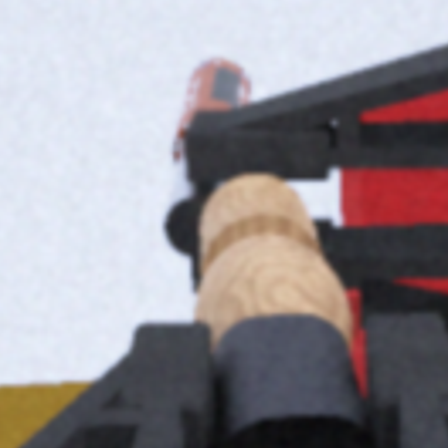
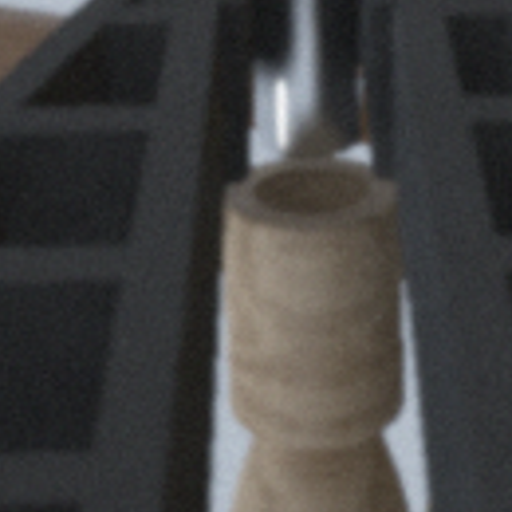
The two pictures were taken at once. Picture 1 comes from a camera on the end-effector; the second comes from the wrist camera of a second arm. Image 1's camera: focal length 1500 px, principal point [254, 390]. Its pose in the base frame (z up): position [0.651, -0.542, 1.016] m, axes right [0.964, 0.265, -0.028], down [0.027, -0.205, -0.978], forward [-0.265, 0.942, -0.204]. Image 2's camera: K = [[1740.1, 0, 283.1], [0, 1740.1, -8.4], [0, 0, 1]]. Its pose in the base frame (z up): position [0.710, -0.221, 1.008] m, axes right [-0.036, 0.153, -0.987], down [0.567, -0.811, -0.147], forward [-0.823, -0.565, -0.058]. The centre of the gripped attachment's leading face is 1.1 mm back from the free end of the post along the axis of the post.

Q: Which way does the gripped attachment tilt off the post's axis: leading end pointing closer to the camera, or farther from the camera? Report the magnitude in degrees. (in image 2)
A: 3° farther
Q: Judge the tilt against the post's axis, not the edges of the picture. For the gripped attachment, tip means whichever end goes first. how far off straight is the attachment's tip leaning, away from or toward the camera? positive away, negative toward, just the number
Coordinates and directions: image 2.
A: +3°
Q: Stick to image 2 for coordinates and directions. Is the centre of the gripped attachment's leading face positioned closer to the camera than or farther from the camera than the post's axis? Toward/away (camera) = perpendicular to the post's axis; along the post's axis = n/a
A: closer
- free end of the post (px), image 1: [196, 227]
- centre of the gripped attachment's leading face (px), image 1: [256, 228]
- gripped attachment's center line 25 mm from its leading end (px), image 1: [264, 279]
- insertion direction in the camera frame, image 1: [0.01, -0.38, 0.92]
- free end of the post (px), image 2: [309, 136]
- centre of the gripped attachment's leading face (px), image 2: [311, 189]
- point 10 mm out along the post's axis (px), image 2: [312, 229]
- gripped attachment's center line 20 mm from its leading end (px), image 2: [316, 385]
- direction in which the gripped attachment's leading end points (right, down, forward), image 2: [-0.03, -0.96, -0.29]
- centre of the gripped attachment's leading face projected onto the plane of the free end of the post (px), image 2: [311, 178]
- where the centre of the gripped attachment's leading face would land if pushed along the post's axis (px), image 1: [256, 226]
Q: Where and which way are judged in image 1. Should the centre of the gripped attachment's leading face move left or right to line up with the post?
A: left
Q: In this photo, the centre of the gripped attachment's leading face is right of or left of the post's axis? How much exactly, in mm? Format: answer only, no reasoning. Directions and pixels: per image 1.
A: 9.0 mm right
